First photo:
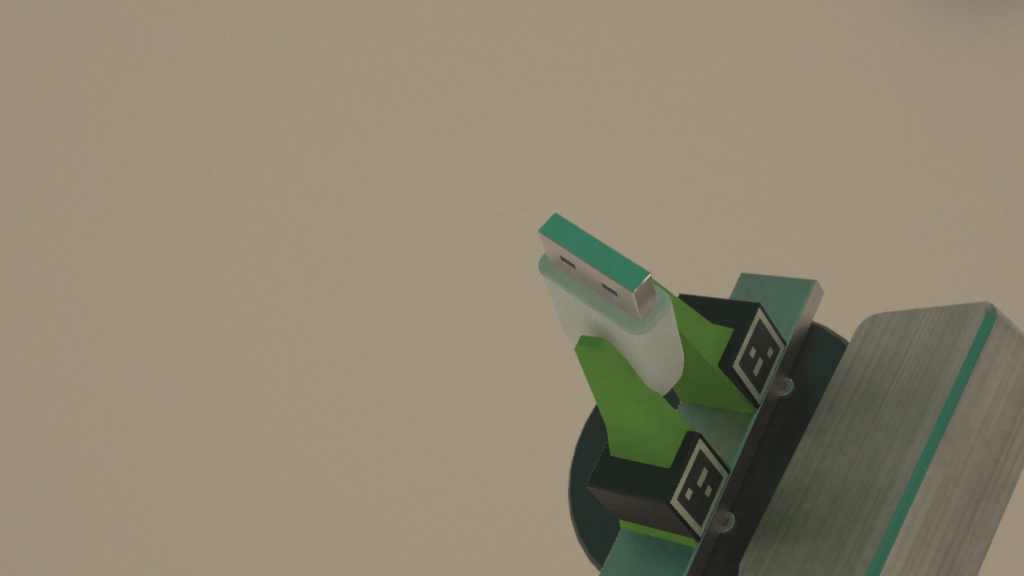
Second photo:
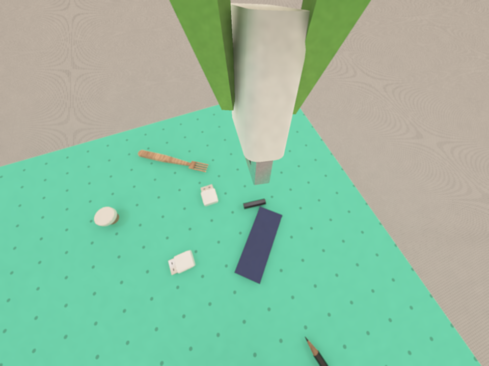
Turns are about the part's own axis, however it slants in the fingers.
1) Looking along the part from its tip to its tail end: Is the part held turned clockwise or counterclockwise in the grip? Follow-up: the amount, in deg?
16° clockwise
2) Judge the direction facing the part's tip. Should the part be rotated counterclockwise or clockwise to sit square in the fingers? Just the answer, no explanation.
counterclockwise
